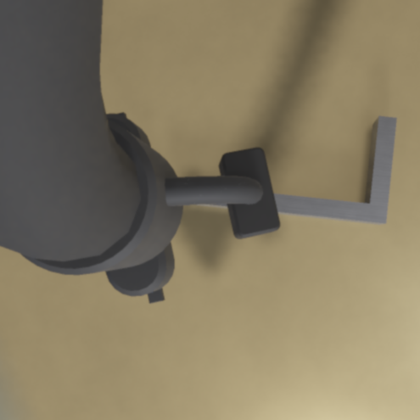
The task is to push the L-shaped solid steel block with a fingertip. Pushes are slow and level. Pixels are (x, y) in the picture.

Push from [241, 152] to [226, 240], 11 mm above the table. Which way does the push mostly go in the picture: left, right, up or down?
down

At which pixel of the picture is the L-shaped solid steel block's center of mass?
[312, 192]

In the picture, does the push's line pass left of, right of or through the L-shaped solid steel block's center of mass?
Left of it

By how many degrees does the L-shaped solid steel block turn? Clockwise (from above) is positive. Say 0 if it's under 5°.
-25
